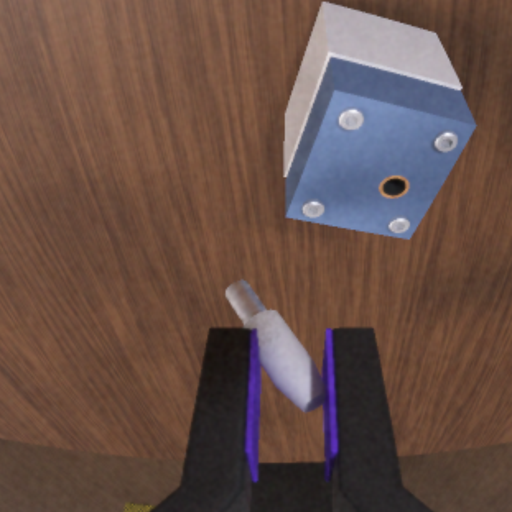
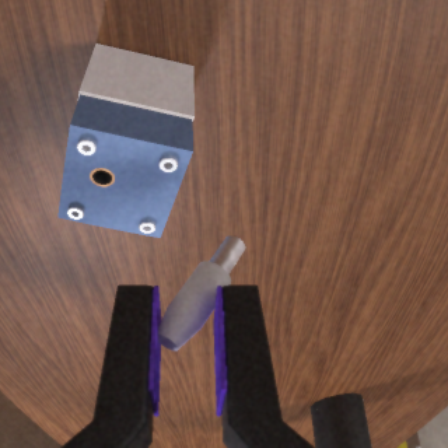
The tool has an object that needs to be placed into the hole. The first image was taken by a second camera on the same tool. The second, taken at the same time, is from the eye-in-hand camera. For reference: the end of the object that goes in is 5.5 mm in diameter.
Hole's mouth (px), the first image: (394, 187)
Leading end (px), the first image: (235, 286)
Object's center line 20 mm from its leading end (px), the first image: (283, 358)
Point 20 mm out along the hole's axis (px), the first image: (406, 249)
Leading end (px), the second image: (236, 241)
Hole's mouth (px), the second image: (102, 177)
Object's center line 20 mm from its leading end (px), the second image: (194, 303)
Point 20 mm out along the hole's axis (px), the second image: (92, 230)
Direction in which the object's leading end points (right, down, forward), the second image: [0.51, -0.51, 0.69]
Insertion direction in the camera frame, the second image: [0.00, -0.59, 0.80]
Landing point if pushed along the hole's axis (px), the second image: (229, 167)
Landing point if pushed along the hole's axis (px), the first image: (243, 199)
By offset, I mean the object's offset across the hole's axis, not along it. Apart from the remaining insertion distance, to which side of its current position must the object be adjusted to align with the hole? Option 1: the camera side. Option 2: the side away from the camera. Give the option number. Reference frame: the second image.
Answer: 2
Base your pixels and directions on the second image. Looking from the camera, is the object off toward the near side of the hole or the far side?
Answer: Near side
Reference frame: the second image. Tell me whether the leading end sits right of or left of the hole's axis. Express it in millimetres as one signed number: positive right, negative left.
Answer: 35.9
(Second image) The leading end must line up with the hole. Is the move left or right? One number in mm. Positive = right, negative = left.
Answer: -35.9
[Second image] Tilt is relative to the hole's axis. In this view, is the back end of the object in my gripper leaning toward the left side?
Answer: Yes
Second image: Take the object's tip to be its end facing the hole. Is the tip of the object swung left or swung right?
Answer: It's swung right.
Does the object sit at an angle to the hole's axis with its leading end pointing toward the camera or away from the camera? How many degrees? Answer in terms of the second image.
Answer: 3 deg toward
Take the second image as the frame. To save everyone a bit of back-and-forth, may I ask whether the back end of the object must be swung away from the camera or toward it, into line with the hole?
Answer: Toward
